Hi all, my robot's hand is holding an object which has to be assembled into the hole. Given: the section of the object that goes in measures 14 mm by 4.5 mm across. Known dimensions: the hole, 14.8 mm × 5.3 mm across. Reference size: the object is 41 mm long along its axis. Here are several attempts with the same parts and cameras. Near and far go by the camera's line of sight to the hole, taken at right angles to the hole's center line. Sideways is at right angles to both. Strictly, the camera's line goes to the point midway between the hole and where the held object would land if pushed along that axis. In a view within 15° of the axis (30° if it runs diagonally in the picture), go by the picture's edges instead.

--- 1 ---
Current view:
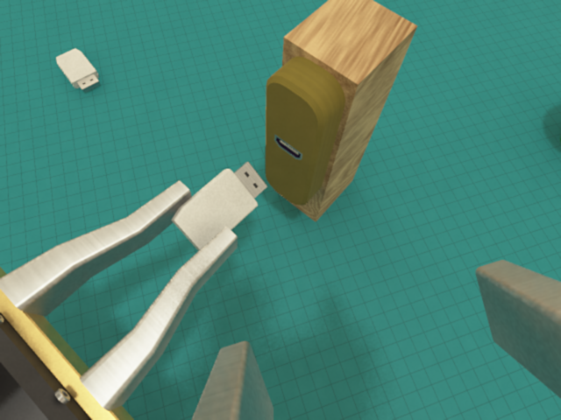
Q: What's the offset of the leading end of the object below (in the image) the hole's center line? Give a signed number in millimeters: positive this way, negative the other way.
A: -2
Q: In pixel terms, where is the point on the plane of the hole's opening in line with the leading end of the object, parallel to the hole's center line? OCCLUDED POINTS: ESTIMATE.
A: (288, 142)

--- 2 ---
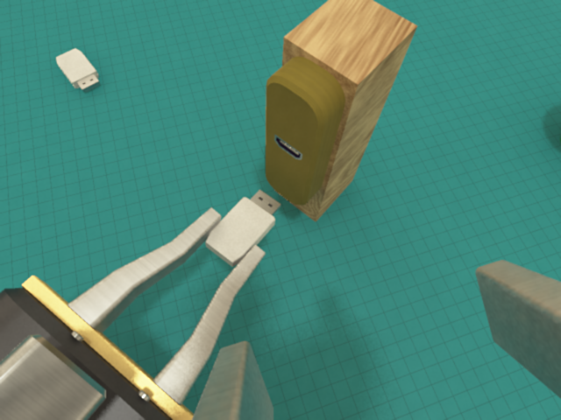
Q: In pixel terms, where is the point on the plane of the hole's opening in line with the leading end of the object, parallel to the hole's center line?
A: (287, 180)
